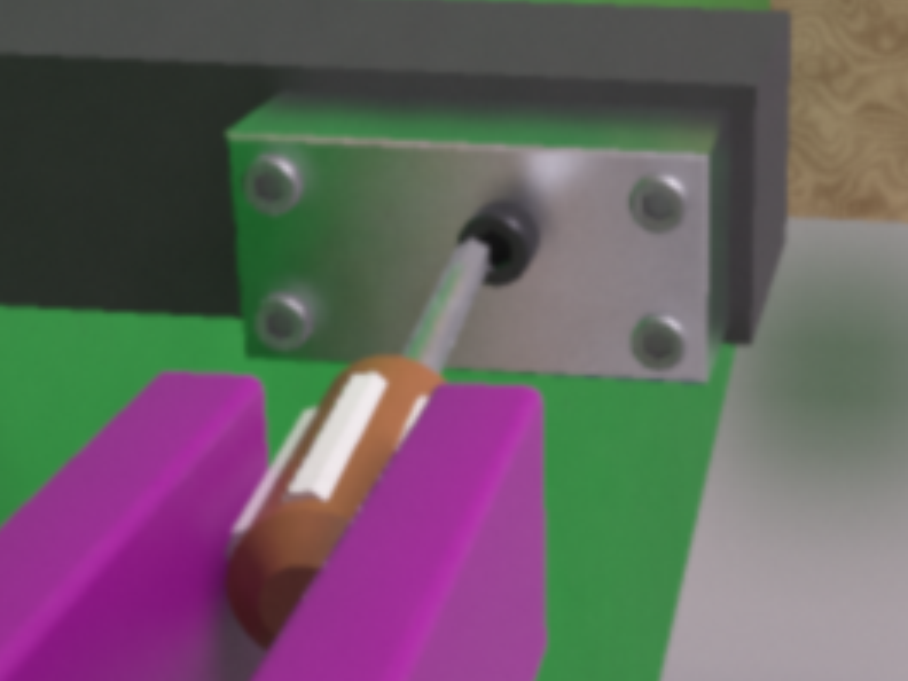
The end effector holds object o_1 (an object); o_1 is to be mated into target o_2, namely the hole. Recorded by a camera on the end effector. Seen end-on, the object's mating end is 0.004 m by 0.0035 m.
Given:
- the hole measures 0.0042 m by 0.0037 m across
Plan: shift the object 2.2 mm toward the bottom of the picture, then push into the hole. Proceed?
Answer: No. Swing the object's back end 5.5 deg to the left, pivoting on its leading end. Then make that move, and push it straight in.
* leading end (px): (472, 256)
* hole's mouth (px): (492, 251)
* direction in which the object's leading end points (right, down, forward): [0.00, -0.41, 0.91]
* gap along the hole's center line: 9.1 mm
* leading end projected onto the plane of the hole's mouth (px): (490, 232)
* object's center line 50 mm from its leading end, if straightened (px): (348, 417)
